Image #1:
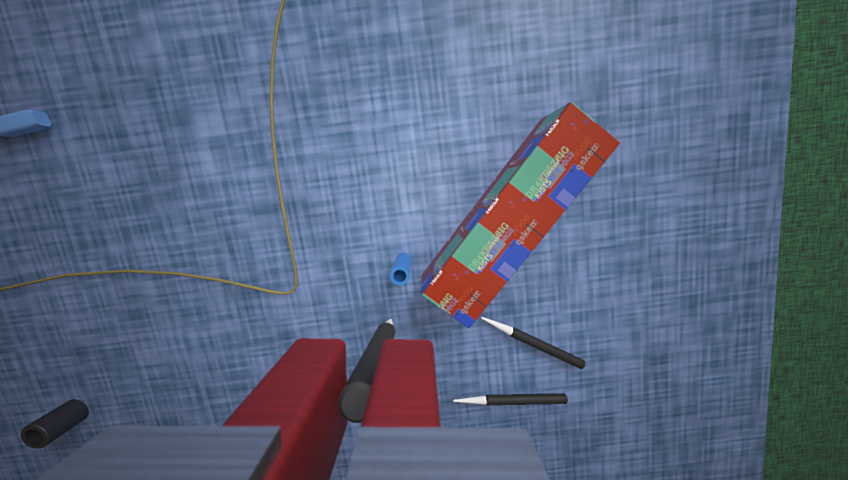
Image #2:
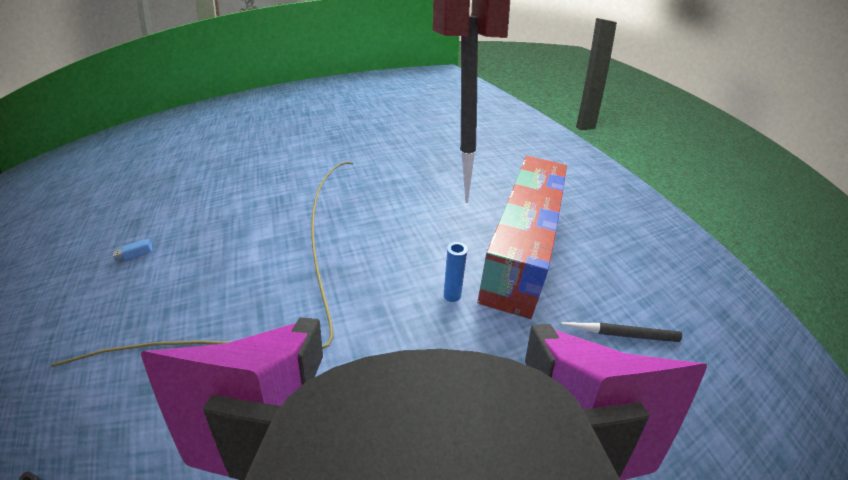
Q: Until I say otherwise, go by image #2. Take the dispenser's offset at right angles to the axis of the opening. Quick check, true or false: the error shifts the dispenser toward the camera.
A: True

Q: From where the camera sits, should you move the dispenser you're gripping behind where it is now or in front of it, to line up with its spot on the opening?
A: Behind

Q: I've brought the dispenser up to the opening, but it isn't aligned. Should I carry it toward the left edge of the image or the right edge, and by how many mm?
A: The left edge, 2.6 mm

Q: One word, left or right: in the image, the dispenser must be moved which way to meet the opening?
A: left

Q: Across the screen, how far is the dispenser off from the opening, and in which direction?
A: 2.6 mm to the right

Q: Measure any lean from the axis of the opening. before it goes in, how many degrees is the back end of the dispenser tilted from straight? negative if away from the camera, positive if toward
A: -14°

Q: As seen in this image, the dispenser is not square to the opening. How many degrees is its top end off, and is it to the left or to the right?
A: 4 degrees, to the left

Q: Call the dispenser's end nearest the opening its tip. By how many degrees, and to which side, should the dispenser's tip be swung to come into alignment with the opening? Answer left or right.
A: 4 degrees, left
